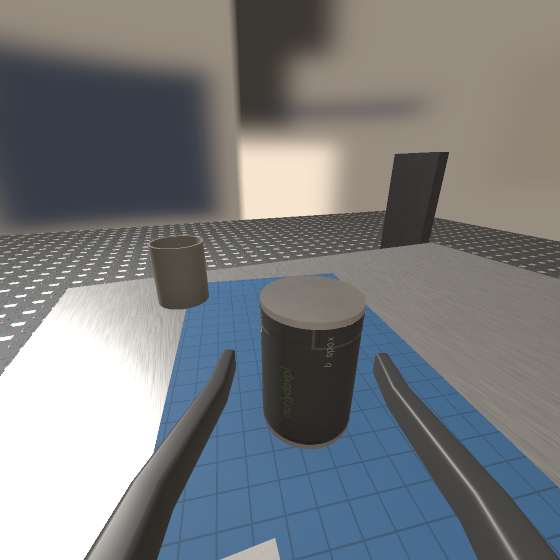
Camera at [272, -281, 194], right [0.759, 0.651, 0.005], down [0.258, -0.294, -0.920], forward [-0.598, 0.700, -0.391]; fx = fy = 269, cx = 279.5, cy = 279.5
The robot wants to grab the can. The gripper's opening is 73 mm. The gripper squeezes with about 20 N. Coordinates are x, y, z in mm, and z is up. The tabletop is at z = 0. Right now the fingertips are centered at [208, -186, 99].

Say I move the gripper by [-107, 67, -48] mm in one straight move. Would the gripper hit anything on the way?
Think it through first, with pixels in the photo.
Path of the gripper's tip: [304, 361] to [255, 319]
Height above the table: 99 mm to 51 mm
After 31 mm, a finger hits the can at [343, 354].
Answer: Yes.
